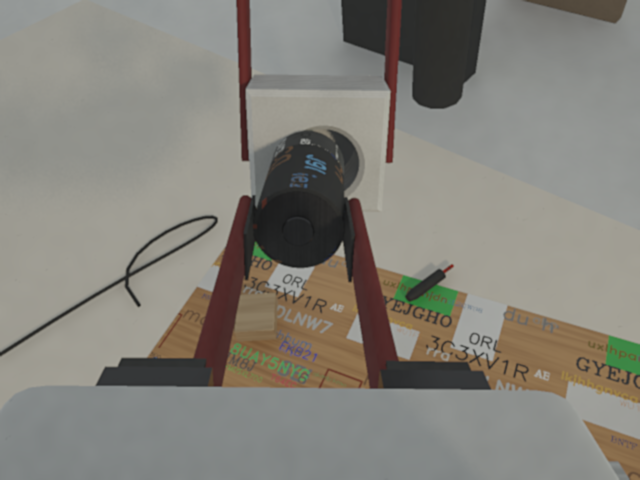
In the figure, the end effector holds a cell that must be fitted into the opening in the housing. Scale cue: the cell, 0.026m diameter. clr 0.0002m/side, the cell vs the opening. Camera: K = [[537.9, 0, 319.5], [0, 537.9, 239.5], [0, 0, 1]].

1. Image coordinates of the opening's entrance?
[323, 166]

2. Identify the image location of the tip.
[308, 165]

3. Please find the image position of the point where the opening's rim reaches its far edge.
[323, 199]

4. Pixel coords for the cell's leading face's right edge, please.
[343, 166]

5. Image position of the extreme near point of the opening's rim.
[324, 130]

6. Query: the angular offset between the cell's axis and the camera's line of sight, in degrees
21

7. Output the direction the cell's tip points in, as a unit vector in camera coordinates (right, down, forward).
[0.04, -0.49, 0.87]

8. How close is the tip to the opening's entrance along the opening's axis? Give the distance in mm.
1.0 mm

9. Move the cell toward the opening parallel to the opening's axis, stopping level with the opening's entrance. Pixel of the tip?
[308, 164]

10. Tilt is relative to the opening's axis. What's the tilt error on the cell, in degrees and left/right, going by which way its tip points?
2° right

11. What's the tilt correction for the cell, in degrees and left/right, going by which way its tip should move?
2° left

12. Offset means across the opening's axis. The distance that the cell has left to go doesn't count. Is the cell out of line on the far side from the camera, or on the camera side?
On the camera side, 0.7 mm.

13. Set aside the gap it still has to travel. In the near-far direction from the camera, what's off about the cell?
It's too near the camera.

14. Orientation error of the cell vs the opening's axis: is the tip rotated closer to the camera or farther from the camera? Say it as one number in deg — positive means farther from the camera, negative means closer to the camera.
-2
